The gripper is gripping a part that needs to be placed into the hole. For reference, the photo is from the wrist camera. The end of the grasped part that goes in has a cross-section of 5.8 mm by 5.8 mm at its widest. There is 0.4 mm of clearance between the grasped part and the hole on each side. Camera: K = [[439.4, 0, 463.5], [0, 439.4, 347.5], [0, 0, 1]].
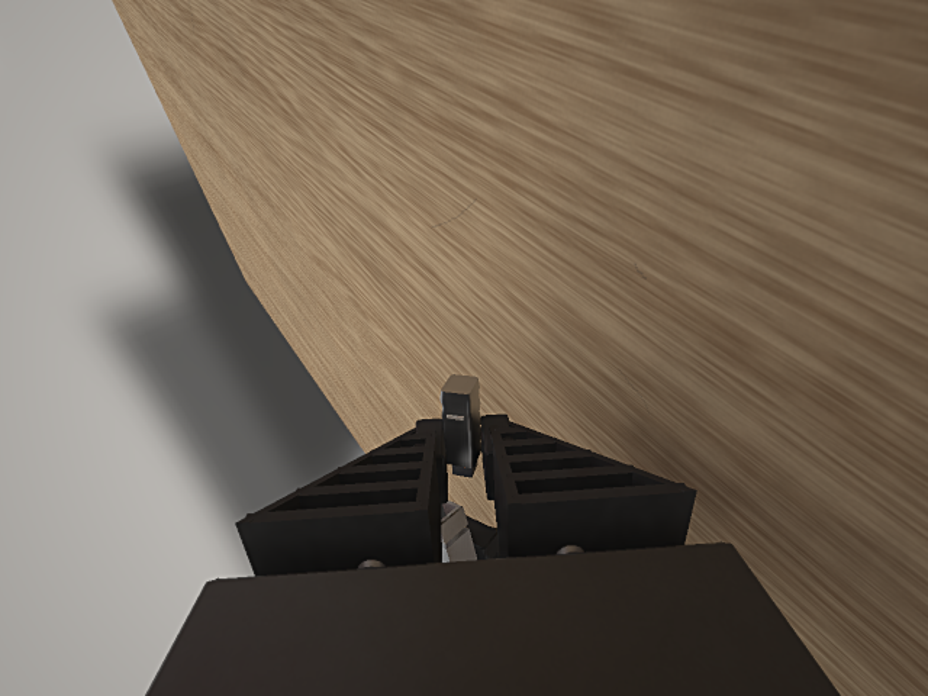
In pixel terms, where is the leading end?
(465, 469)
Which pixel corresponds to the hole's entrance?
(440, 510)
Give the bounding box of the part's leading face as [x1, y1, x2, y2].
[452, 461, 477, 478]
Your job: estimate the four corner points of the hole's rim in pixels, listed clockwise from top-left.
(424, 513), (441, 500), (456, 507), (439, 520)
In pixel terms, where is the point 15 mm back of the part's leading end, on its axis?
(462, 426)
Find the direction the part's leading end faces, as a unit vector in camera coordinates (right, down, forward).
[0.05, 0.90, 0.43]
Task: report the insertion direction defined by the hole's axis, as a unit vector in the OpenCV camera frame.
[0.22, 0.93, 0.28]
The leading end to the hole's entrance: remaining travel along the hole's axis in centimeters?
0.9 cm
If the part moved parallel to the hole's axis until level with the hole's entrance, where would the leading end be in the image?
(472, 496)
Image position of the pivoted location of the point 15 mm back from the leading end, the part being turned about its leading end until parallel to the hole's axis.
(453, 423)
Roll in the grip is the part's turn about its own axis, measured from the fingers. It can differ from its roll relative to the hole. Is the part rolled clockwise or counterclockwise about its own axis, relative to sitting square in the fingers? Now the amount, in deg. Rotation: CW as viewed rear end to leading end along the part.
Can't tell exactly from this view: somewhere between 38° clockwise and 10° clockwise. I'd look again from closer, or from another side.
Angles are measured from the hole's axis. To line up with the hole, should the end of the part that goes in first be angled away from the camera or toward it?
toward
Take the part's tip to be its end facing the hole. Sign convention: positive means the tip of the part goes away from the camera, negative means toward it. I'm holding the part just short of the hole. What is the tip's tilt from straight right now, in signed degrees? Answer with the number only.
11
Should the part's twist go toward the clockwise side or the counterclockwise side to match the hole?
clockwise
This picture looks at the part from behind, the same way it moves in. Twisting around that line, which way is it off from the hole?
Counterclockwise.
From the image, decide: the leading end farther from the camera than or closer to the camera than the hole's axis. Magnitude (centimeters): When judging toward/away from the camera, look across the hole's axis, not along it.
0.2 cm farther
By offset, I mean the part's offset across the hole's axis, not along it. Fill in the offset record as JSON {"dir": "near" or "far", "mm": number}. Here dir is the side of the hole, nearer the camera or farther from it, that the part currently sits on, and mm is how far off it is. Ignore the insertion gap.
{"dir": "far", "mm": 2}
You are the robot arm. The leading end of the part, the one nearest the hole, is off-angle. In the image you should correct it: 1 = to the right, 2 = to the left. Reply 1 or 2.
1
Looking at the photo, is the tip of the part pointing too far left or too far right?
It's pointing too far left.
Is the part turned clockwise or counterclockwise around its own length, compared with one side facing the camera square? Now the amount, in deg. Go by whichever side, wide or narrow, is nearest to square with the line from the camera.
Unclear from this view: probably between 31° clockwise and 3° clockwise. I'd look again from closer, or from another side.
